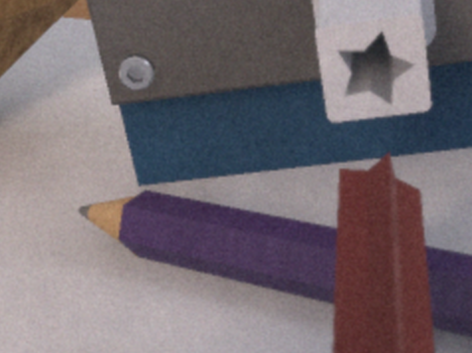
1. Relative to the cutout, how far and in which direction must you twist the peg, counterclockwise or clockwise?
Twist it 5° counterclockwise.
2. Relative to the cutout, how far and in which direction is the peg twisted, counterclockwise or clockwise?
It's twisted 5° clockwise.
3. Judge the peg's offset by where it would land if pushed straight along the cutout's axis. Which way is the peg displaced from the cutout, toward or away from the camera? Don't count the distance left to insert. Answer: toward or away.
away
